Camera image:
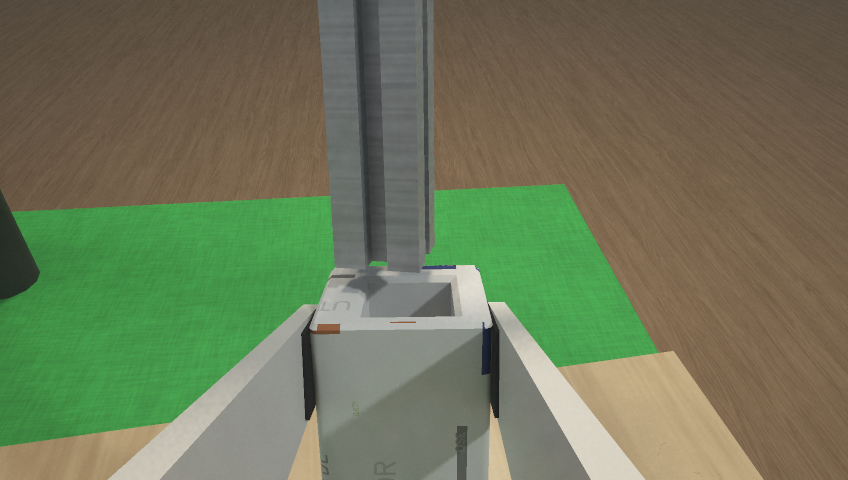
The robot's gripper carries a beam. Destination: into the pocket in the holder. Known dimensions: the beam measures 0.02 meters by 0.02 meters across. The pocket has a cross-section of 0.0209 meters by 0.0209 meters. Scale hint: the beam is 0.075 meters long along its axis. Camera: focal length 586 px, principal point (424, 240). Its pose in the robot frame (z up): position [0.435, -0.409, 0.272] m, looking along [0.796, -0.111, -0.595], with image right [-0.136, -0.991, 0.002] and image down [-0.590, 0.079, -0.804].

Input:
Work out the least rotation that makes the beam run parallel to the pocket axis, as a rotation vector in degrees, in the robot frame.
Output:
[0, 0, 0]

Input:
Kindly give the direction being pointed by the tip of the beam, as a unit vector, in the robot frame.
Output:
[-0.31, 0.03, -0.95]

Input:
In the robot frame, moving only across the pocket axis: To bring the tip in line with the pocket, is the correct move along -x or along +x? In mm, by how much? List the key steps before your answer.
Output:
Move right ≈ 4.8 mm, along [-0.08, -1.00, 0.00]
Move to the far side ≈ -9.1 mm, along [0.95, -0.08, -0.31]
x: 4.8 × -0.08 + -9.1 × 0.95 = -9.0 mm
Final answer: -x, 9.0 mm

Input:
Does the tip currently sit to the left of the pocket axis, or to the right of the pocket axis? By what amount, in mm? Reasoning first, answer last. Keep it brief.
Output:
Tip at (387, 255), pocket at (408, 294)
Gap along the axis ≈ 6.6 mm
Pushed straight in, it lands at (388, 280)
Its miss has a component of 19.7 px left
Scale that way ≈ 4.15 px/mm
Offset = 19.7 / 4.15 = 4.7 mm
Final answer: Left, 4.7 mm

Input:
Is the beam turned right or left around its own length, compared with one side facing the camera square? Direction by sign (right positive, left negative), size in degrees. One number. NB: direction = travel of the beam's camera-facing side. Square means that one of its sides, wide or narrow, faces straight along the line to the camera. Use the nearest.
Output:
-15

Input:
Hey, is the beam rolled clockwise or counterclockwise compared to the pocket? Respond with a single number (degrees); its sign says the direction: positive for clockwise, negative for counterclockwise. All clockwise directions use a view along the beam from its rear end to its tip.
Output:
11

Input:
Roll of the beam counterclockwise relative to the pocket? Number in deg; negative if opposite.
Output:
-11

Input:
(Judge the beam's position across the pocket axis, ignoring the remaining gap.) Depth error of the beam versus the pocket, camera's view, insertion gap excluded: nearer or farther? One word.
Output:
farther

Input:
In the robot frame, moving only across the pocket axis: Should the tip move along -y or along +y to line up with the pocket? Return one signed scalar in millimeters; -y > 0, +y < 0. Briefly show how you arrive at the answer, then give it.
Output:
Move right ≈ 4.8 mm, along [-0.08, -1.00, 0.00]
Move to the far side ≈ -9.1 mm, along [0.95, -0.08, -0.31]
y: 4.8 × -1.0 + -9.1 × -0.08 = -4.1 mm
Final answer: 4.1

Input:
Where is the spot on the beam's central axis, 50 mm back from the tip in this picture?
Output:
(380, 39)

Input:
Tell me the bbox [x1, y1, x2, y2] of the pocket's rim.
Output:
[359, 277, 455, 314]

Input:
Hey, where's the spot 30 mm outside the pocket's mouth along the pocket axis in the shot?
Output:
(405, 168)

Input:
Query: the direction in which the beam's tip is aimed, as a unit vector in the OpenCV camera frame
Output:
[0.01, 0.95, 0.32]

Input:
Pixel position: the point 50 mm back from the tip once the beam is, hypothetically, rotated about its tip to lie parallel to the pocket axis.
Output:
(380, 39)

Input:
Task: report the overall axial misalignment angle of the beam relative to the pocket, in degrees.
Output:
0°
